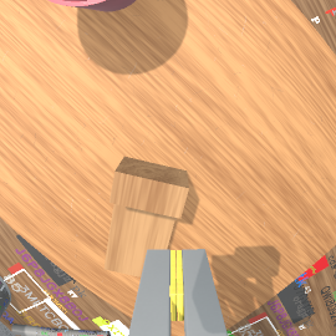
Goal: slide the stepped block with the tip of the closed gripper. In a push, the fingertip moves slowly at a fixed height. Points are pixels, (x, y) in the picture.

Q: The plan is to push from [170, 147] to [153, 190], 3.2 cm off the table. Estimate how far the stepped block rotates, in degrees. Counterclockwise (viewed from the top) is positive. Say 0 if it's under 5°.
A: 0

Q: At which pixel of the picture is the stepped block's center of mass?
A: [145, 210]

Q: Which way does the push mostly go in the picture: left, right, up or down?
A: down
